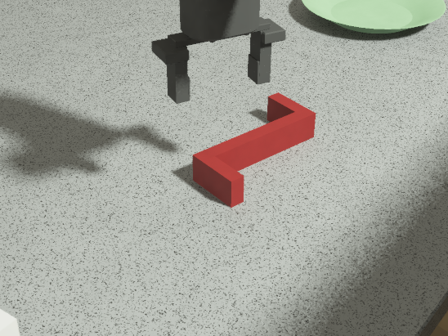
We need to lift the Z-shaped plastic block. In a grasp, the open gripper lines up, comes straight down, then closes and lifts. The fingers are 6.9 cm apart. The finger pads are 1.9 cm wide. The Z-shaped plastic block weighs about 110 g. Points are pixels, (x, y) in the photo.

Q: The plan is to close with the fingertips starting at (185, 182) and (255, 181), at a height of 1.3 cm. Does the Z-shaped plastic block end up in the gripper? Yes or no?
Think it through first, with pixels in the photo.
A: Way in: clear.
The fingers overlap it by 1.8 cm from their tips.
Width at the pads: 3.3 cm
Once gripped, the pads press on it head-on.
Weight: about 110 g
Center of mass: (256, 145), 7.6 cm horizontally from the middle of where it's gripped
The pads can hold that.
Answer: Yes
